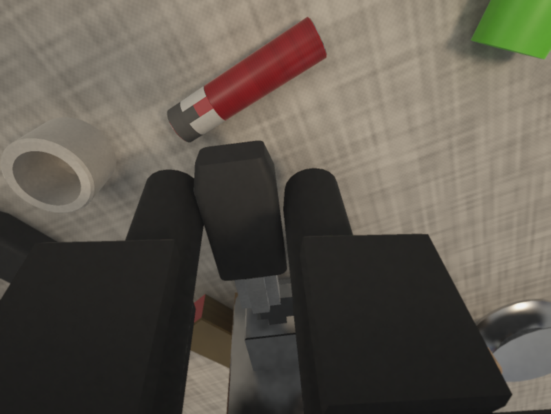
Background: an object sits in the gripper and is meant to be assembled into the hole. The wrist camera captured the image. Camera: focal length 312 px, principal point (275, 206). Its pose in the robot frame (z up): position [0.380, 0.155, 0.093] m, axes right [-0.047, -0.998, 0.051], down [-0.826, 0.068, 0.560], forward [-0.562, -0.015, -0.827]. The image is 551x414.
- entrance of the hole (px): (276, 307)
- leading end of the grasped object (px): (261, 298)
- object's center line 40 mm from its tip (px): (237, 186)
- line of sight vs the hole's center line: 38 degrees
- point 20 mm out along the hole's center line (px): (268, 261)
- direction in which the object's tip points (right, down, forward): [0.11, 0.82, 0.56]
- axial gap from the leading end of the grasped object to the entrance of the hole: 0.4 cm
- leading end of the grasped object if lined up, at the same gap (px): (275, 298)
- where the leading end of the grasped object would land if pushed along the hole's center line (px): (263, 307)
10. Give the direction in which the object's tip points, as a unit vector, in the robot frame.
[-1.00, -0.07, 0.00]
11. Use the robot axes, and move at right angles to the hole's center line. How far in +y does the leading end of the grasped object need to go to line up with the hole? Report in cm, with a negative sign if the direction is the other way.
-0.4
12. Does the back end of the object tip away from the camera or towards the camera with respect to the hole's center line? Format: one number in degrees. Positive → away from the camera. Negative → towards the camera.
0
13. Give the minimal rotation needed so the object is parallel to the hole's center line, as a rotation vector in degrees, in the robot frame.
[0, 0, 0]
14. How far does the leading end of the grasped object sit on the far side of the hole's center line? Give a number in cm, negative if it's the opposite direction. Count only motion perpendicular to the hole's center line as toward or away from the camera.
0.1
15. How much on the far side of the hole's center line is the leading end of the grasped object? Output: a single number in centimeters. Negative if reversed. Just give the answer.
0.1
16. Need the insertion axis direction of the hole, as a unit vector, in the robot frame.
[-1.00, -0.06, 0.00]
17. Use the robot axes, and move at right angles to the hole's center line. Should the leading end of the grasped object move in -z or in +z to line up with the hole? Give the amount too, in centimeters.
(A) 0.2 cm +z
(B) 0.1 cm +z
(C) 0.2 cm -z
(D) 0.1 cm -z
B
